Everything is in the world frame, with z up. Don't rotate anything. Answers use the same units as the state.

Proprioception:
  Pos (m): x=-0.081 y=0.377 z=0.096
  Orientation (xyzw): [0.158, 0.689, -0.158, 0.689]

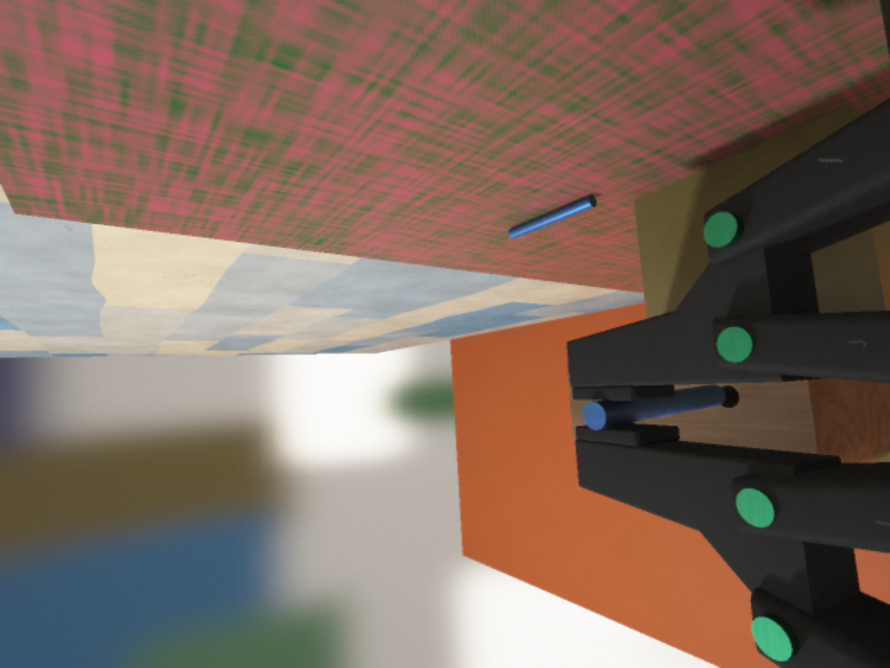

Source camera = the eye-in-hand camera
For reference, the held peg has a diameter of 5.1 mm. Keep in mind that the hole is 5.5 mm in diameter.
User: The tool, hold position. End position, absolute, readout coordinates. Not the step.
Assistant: x=-0.081 y=0.377 z=0.096
